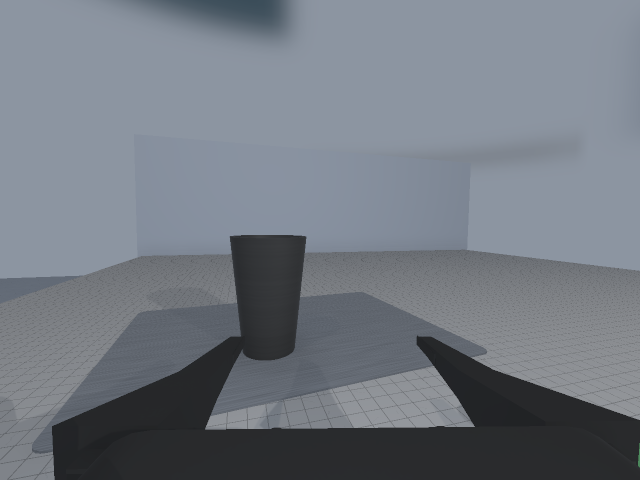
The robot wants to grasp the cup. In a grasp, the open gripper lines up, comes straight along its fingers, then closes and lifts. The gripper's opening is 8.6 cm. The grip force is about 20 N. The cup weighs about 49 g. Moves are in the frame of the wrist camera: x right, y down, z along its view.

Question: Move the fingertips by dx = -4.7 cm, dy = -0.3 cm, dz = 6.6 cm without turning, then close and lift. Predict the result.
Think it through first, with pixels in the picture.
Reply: Open fingertips: (205, 303) and (322, 303)
Their height above the table: 4.4 cm
Way in: clear.
The fingers overlap it by 0.3 cm from their tips.
They meet a corner or a slope.
That's too steep for friction to hold.
Answer: It slips out as the fingers close.

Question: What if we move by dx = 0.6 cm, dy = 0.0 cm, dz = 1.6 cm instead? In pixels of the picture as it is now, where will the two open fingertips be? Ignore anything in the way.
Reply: (264, 329) and (417, 329)

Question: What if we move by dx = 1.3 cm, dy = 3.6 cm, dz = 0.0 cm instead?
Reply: (270, 411) and (441, 410)
